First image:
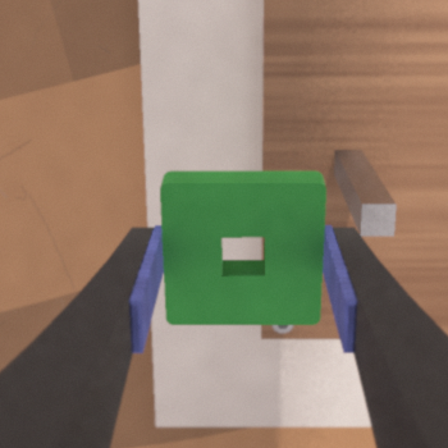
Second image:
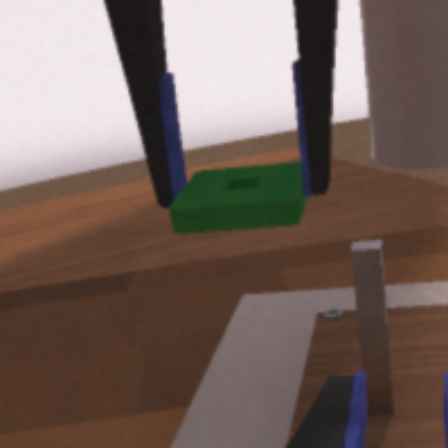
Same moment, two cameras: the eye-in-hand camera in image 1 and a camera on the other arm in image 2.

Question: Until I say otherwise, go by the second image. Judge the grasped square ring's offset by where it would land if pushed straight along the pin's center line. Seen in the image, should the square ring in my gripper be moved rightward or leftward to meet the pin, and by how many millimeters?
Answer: Rightward, 25 mm
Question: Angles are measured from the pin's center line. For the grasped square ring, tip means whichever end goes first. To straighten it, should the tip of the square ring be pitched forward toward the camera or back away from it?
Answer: The tip should be pitched forward toward the camera.
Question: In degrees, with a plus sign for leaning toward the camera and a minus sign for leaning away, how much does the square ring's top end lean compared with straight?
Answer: +5.3°
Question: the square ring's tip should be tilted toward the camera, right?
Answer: yes
